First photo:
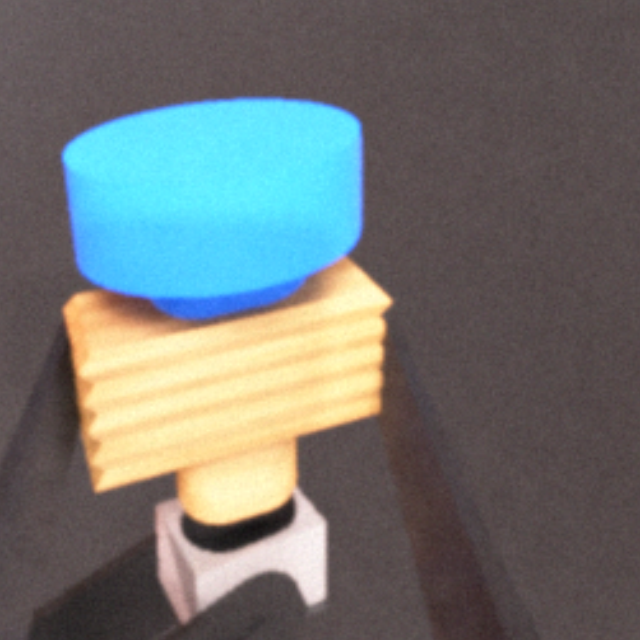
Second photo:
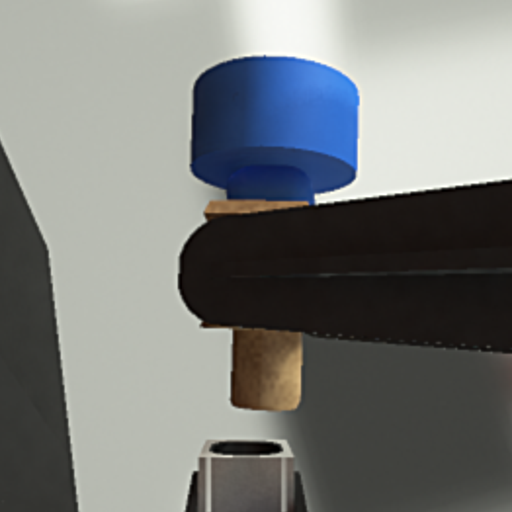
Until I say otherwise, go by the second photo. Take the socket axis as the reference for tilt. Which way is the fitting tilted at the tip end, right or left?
Left
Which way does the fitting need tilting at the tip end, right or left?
Right
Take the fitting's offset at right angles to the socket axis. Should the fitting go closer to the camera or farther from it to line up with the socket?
Farther
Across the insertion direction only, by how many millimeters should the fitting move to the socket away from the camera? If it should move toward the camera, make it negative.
+2 mm
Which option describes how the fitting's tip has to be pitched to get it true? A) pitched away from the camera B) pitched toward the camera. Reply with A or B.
B
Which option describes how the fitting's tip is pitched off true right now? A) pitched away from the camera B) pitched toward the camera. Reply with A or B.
A
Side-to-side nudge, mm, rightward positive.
-5 mm
